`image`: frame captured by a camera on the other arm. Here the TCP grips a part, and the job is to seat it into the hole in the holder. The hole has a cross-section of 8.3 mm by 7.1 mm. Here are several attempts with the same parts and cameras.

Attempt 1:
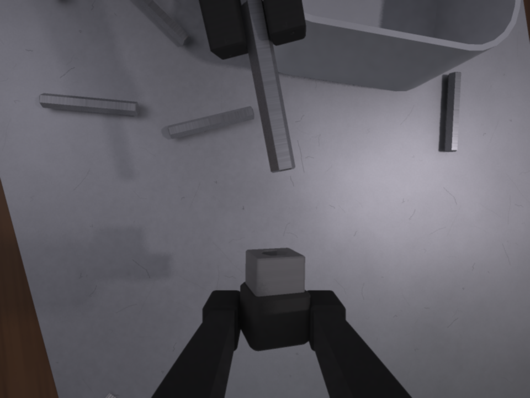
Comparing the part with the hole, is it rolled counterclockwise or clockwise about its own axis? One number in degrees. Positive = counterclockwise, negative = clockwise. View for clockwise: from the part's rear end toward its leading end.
-8
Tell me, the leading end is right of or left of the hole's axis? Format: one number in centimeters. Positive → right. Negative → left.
+0.2
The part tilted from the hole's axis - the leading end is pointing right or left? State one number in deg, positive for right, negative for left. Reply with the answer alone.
+11
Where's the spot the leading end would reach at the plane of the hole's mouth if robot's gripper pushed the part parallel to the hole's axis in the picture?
(282, 251)

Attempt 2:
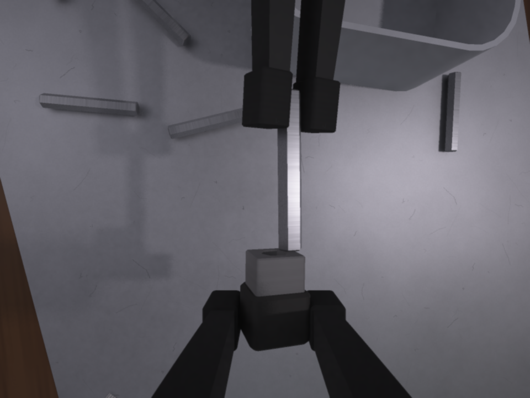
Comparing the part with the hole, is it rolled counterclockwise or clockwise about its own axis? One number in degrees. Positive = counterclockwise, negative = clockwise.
-1
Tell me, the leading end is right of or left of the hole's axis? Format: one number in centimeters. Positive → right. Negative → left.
+0.5
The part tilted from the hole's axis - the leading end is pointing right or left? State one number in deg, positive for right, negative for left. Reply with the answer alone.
+1
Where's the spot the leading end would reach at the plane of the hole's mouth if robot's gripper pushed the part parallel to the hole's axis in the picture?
(290, 250)

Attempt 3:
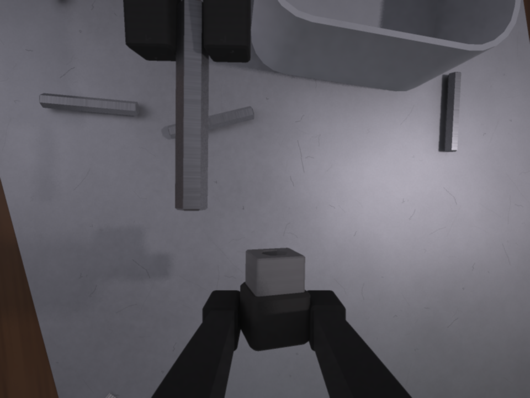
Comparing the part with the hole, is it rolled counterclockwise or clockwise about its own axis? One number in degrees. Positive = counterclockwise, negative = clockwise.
-3
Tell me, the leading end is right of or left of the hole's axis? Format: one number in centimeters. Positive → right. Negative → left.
-2.1
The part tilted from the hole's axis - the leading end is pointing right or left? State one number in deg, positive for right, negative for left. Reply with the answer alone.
0
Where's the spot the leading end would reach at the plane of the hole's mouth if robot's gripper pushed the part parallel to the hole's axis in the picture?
(191, 266)
